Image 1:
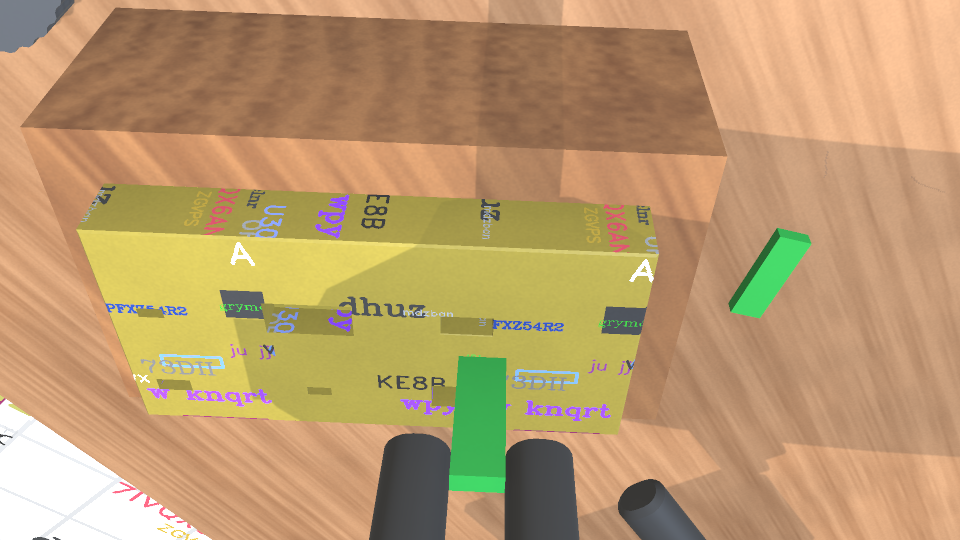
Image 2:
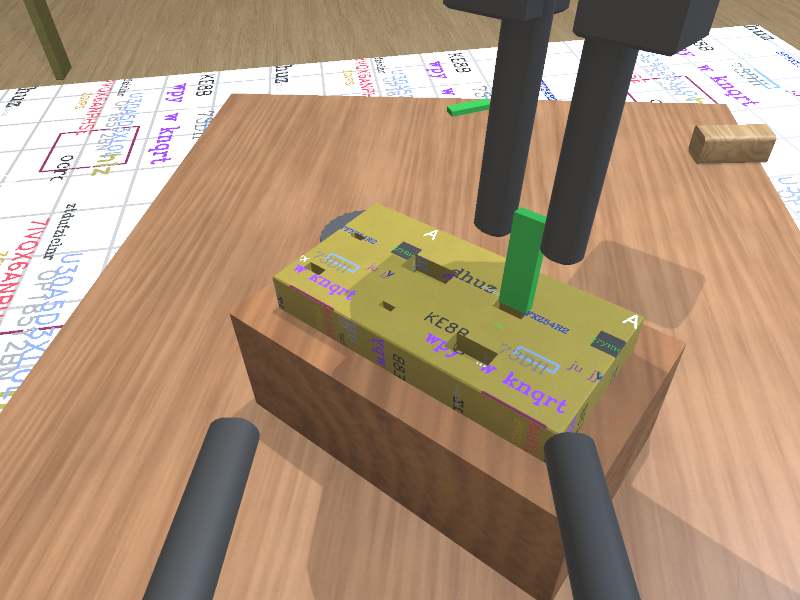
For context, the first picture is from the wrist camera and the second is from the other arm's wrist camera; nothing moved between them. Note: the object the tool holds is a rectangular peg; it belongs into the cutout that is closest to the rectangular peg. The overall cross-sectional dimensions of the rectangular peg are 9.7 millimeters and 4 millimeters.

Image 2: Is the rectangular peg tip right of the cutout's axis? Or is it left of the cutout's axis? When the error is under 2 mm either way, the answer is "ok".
ok

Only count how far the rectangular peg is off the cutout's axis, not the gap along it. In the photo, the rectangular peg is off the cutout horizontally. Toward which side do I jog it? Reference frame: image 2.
The left side

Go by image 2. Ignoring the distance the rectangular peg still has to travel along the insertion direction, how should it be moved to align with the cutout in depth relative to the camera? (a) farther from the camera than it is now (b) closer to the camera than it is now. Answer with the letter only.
a

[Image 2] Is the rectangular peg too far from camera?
No

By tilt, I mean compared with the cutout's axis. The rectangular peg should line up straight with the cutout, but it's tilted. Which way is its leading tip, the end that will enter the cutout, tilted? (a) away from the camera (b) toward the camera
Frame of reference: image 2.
b

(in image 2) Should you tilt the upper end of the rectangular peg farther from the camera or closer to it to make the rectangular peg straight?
closer

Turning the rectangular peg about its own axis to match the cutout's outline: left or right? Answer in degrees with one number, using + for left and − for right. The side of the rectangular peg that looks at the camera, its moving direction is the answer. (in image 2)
0

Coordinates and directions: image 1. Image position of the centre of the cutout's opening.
(466,326)

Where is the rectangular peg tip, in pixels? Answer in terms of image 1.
(482,364)

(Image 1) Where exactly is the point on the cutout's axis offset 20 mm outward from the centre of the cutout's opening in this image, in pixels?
(461,403)

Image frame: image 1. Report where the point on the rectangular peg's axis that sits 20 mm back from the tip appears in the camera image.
(479,435)

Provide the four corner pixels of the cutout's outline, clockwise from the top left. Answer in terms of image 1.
(440,317), (493,319), (492,336), (440,334)

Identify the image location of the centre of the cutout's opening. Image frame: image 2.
(510,307)

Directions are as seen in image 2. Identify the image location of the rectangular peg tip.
(515,304)

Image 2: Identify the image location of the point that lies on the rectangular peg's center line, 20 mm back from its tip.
(525,249)

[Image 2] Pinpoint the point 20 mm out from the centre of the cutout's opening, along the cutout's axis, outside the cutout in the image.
(515,259)

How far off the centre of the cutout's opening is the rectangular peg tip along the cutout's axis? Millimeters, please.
6 mm

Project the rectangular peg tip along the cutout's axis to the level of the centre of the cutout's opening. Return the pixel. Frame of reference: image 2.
(513,319)

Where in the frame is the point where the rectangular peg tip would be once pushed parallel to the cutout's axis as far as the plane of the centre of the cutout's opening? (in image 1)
(483,341)
